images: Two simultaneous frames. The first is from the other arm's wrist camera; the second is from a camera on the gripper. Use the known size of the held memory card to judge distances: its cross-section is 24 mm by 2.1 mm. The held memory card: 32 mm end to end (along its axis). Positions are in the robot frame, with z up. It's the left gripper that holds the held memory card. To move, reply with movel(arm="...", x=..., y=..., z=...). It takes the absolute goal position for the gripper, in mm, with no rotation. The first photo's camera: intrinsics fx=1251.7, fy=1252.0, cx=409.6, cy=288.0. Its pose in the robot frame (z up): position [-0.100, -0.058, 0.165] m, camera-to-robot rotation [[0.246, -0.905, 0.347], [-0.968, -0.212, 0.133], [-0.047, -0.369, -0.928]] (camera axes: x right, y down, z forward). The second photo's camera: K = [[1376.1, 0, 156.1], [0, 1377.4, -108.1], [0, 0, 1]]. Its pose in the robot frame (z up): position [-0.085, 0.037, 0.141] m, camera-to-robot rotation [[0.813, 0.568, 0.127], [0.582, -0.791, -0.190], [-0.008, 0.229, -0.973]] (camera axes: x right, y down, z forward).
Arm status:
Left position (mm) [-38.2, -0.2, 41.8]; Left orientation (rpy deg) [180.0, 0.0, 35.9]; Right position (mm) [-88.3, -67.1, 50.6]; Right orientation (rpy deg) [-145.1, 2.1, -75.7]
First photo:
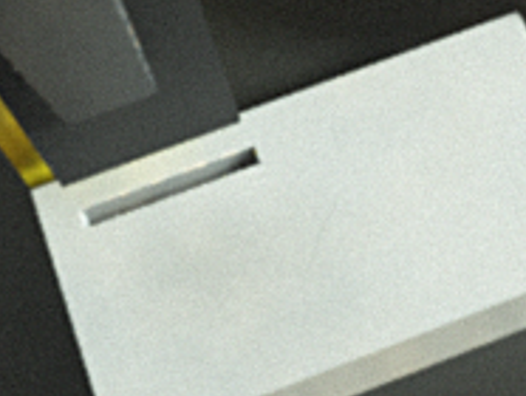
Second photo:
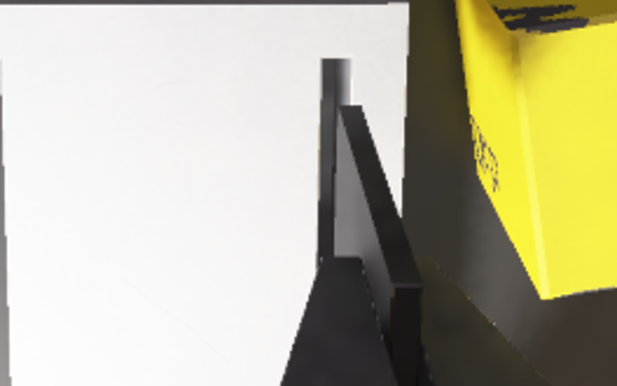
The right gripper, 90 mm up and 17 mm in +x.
movel(arm="right", x=-71.3, y=-67.1, z=140.6)
